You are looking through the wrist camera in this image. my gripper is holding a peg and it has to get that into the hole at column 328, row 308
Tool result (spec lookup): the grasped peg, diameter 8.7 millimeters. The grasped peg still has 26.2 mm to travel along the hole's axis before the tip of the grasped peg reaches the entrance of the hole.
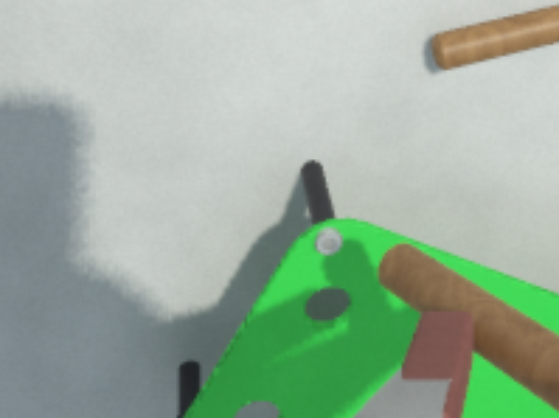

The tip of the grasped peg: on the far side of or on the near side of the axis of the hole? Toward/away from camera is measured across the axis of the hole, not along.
Near side

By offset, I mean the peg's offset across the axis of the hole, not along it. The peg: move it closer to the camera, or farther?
Farther
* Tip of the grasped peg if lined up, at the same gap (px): (346, 396)

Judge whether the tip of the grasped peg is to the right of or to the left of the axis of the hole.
Right

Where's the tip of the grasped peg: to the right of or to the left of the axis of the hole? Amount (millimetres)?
Right, 14.2 mm

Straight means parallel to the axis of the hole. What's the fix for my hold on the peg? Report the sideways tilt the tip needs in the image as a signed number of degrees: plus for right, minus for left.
20.9°

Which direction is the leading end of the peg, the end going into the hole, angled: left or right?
left
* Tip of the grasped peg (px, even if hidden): (395, 264)
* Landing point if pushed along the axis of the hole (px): (370, 189)
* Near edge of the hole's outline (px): (323, 290)

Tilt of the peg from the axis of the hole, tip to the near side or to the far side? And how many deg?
Far side, 6.8°
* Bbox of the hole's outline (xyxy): [305, 288, 350, 327]
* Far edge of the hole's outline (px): (333, 325)
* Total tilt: 21.9°
